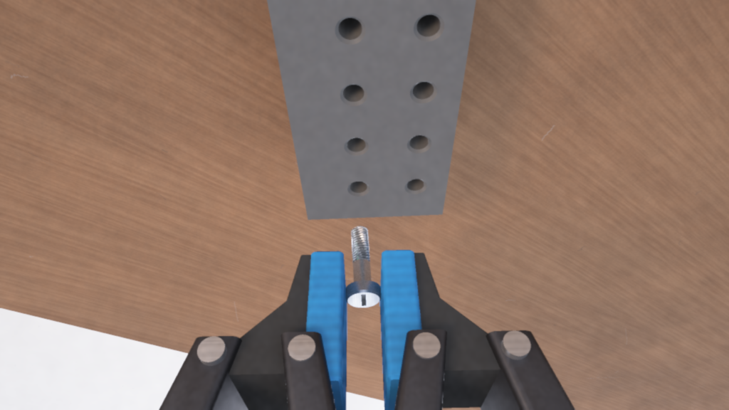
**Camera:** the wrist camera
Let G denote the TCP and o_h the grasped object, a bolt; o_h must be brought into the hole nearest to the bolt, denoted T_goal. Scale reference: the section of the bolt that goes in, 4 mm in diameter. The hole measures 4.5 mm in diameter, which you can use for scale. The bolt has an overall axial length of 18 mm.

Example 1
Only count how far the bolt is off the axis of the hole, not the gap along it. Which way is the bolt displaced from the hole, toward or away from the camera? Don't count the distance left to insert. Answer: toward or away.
toward
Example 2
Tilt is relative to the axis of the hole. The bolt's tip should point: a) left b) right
b
